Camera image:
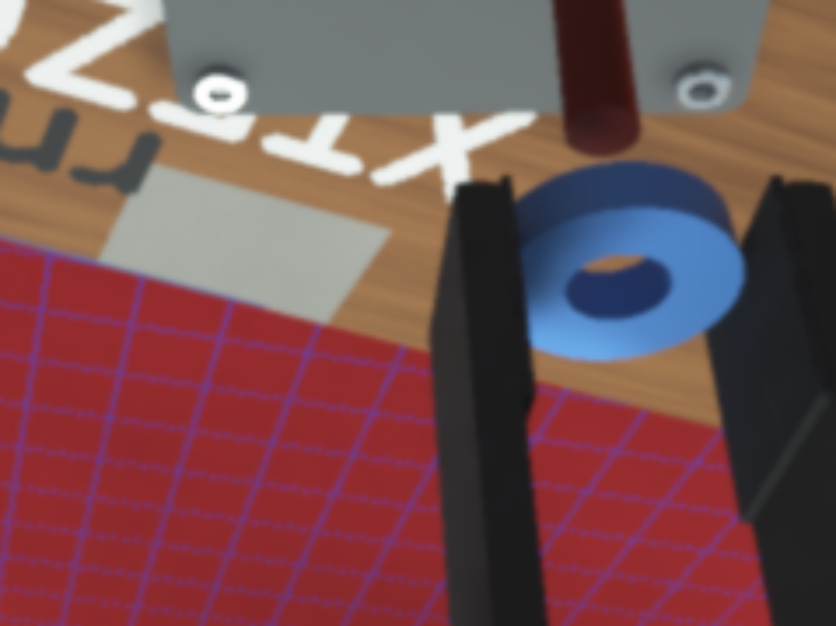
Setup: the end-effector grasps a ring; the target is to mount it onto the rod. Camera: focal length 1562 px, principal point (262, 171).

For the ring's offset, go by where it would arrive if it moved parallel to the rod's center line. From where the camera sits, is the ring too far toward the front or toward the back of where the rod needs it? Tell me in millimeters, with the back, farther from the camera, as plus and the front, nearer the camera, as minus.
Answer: +2.2 mm

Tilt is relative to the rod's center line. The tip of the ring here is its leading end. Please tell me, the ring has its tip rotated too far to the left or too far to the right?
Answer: Too far to the left.

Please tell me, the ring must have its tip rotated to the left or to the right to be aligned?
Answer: To the right.
